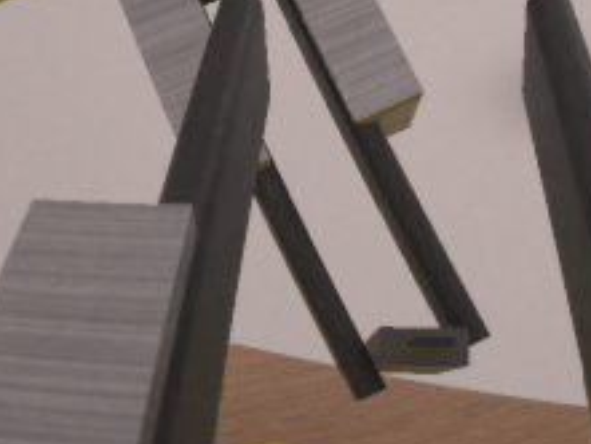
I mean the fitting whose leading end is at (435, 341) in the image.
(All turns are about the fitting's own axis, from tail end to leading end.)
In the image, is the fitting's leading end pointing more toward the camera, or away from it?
Toward
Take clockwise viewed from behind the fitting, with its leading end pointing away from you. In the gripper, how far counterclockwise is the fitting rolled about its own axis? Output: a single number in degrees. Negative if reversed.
27
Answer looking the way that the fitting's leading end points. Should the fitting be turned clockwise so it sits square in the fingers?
Yes
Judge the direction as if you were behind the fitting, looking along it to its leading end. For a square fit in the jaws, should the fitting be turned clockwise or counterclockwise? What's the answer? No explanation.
Clockwise
